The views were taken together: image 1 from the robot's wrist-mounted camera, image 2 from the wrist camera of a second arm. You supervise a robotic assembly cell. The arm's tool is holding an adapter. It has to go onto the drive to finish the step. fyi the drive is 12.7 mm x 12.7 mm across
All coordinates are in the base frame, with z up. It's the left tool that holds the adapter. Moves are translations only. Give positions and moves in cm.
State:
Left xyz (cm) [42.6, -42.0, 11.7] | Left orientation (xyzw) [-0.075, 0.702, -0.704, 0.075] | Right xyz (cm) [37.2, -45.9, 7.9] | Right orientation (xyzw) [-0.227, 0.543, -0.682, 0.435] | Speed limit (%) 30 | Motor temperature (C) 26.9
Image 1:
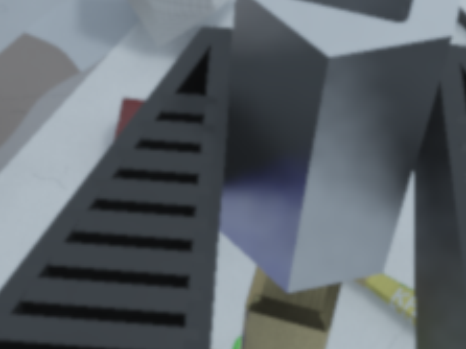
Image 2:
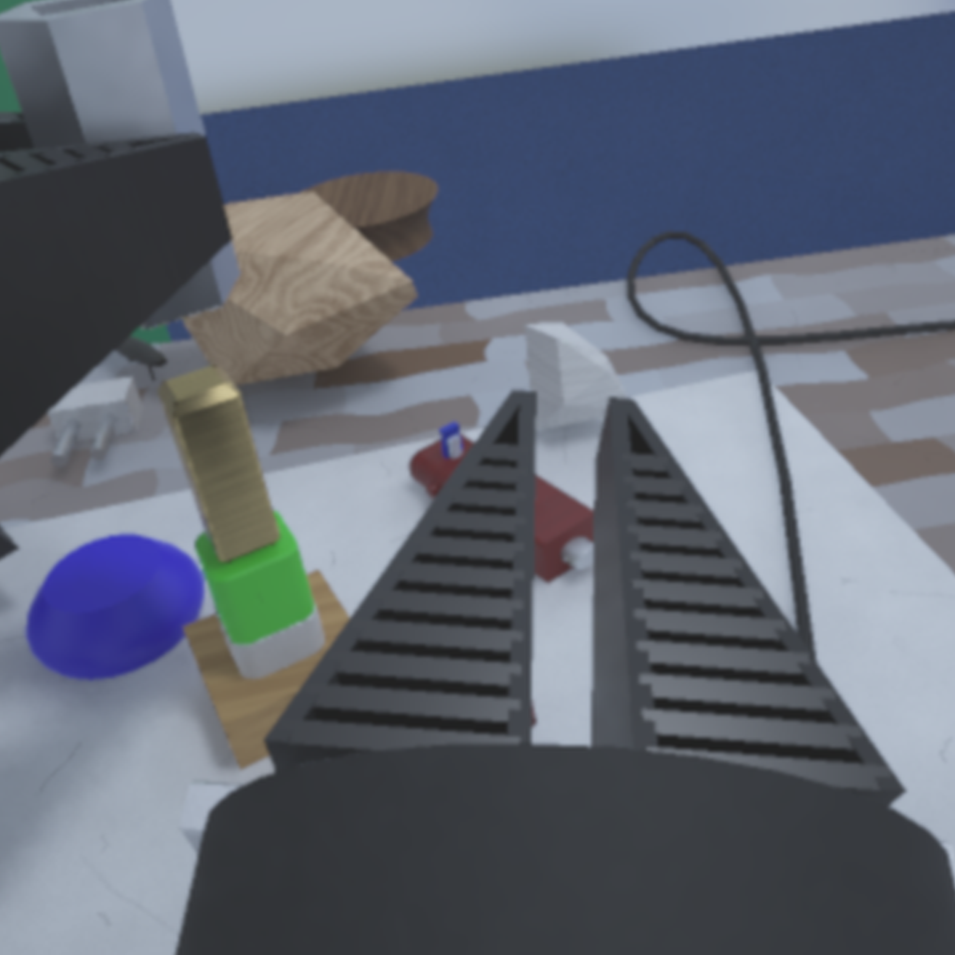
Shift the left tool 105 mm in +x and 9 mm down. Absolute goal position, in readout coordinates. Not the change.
[53.1, -42.0, 10.8]
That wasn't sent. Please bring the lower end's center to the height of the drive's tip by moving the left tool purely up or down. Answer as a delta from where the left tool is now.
[0.0, 0.0, -1.7]
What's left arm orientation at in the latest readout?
[-0.075, 0.702, -0.704, 0.075]
